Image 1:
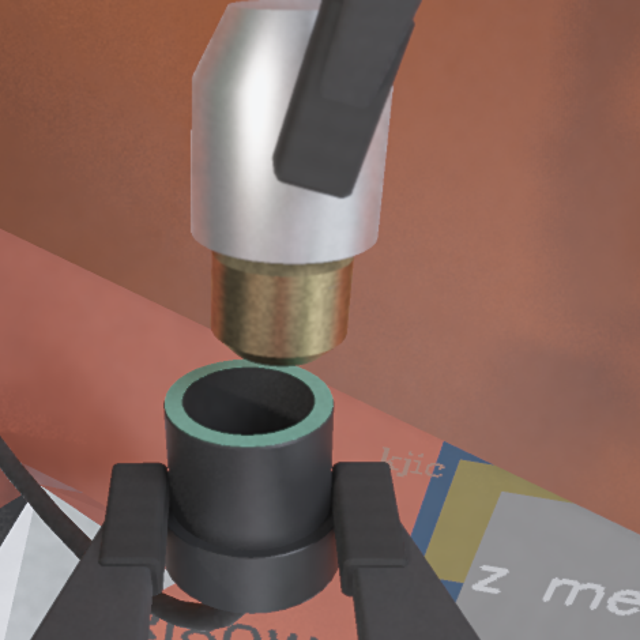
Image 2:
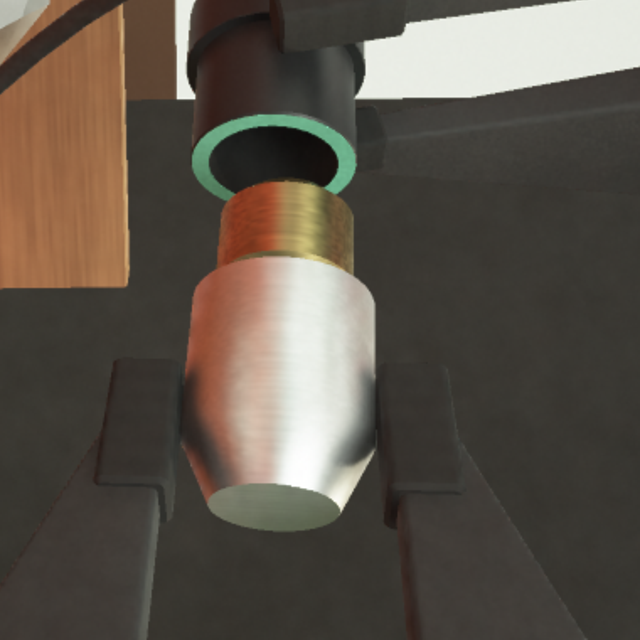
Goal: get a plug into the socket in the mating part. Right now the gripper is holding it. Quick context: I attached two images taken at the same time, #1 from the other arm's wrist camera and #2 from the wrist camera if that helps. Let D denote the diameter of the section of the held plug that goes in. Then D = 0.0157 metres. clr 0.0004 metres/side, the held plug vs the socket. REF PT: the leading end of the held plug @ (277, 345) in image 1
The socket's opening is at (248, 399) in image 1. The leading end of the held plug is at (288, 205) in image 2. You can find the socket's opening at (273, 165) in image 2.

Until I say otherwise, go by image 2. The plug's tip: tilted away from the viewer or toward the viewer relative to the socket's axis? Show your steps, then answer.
Tip at (288, 205)
30 mm back along its center line: (276, 439)
If it were straight, that would be at (285, 445)
The difference has a component of 4.9 px toward the viewer
At about 3.49 px/mm, that's 4.9 / 3.49 = 1.4 mm
Its rear end leans asin(1.4 / 30) = 3° that way, so its tip points away from the viewer
Final answer: Away
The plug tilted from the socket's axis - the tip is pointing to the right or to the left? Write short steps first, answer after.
Tip at (288, 205)
30 mm back along its center line: (276, 439)
If it were straight, that would be at (285, 445)
The difference has a component of 8.5 px to the left
At about 9.64 px/mm, that's 8.5 / 9.64 = 0.9 mm
Its rear end leans asin(0.9 / 30) = 2° that way, so its tip points to the right
Final answer: Right
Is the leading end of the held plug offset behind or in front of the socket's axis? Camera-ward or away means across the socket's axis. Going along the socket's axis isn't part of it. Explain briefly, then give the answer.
Image 2: tip at (288, 205), socket at (273, 165)
Image 1: tip at (277, 345), socket at (248, 399)
Let g be the gap along the axis, d the offset away from image 2's camera, and s the offset to the right in image 2
s ≈ 1.9 mm
In image 2 it looks 4.8 mm out along the axis: 0.81 g + 0.58 d = 4.8
In image 1 it looks 3.5 mm across the axis (right is positive): -1.0 d = 3.5
Solving: g = 8.4 mm, d = -3.5 mm
Final answer: In front
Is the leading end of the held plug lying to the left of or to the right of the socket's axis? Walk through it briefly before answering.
Tip at (288, 205), socket at (273, 165)
Gap along the axis ≈ 8.5 mm
Pushed straight in, it lands at (288, 148)
Its miss has a component of 15.0 px to the right
Scale that way ≈ 7.99 px/mm
Offset = 15.0 / 7.99 = 1.9 mm
Final answer: Right
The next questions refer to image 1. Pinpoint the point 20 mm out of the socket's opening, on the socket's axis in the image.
(245, 247)
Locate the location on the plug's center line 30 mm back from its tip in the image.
(291, 81)
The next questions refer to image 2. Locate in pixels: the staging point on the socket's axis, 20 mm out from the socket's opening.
(270, 304)
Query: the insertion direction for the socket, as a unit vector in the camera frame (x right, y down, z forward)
[0.05, -0.84, 0.54]
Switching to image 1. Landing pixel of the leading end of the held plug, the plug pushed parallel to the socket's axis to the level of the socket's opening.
(277, 406)
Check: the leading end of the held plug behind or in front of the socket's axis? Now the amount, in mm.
In front, 1.8 mm
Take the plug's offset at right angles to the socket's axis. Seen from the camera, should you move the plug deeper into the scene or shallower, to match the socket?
Deeper
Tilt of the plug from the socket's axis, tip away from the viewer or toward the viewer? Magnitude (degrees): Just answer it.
Toward, 2 degrees
